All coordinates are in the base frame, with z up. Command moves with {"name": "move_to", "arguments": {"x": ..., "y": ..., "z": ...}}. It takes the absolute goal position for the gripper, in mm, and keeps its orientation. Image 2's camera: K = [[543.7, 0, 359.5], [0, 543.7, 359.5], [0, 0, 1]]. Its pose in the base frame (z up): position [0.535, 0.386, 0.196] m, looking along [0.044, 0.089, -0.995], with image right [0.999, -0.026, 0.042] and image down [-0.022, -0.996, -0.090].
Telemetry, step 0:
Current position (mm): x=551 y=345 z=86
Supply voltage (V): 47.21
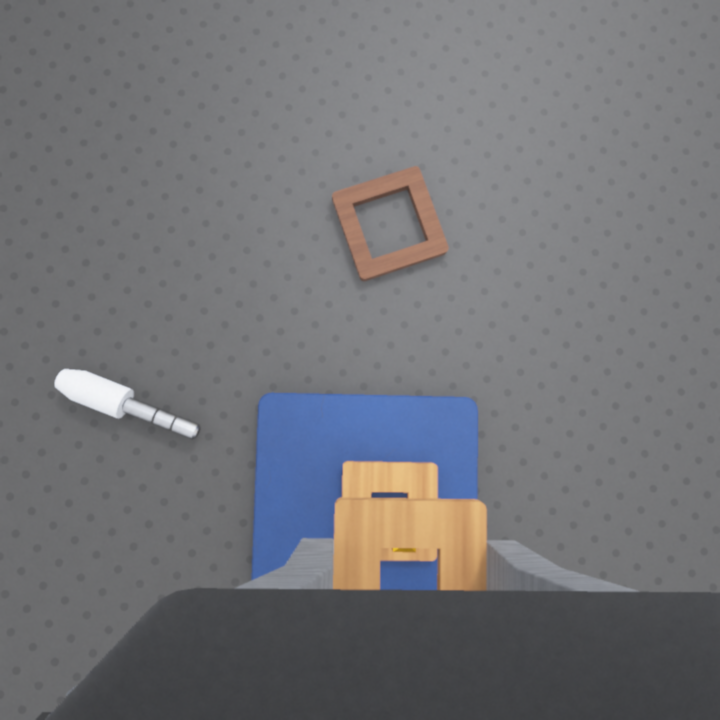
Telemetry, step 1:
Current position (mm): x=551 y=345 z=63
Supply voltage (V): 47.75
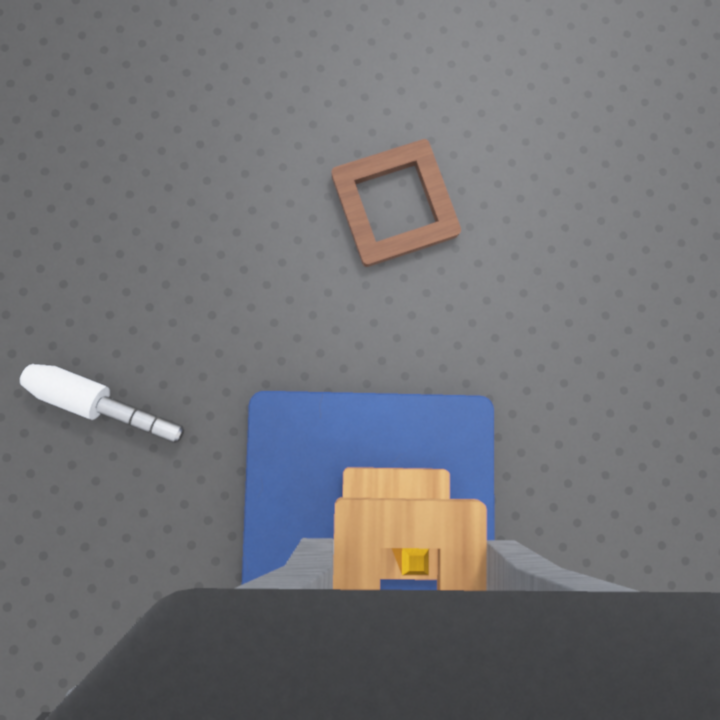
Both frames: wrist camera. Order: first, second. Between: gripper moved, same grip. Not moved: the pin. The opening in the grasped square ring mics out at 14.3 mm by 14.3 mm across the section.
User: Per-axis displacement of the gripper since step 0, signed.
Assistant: x=0 y=0 z=-23
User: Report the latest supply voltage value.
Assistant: 47.75 V
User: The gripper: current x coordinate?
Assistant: 551 mm
